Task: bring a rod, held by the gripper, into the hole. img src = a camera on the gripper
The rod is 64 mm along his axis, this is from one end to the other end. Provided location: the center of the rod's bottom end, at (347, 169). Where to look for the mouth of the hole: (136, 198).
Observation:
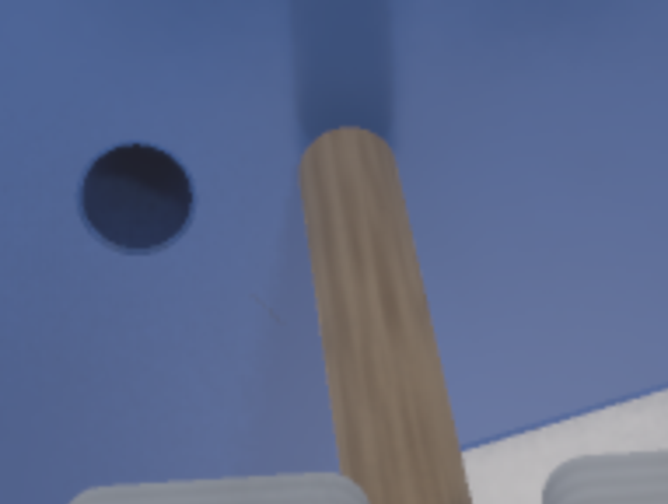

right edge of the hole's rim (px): (190, 206)
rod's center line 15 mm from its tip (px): (372, 306)
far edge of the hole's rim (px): (129, 250)
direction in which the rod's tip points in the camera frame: [-0.10, -0.37, 0.92]
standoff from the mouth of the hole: 0.15 cm
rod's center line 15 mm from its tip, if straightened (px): (343, 271)
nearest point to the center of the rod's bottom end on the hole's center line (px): (133, 207)
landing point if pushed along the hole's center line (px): (347, 159)
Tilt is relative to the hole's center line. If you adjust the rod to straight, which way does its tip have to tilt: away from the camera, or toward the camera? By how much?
Away from the camera, 6 degrees
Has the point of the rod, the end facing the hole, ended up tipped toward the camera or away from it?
Toward the camera
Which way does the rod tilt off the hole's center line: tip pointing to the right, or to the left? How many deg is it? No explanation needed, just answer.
6° left
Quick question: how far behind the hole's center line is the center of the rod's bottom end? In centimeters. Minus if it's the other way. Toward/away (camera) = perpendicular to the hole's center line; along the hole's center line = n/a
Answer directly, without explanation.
-0.36
